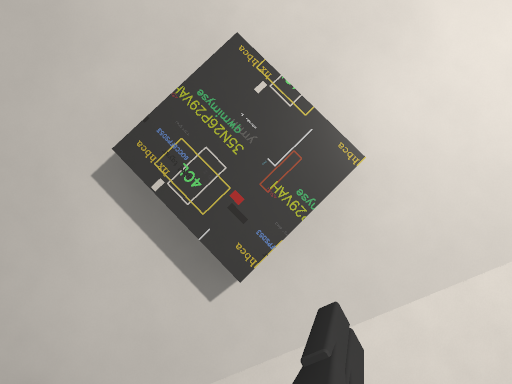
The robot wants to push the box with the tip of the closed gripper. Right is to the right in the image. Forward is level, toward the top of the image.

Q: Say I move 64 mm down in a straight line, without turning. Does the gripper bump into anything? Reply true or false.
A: false
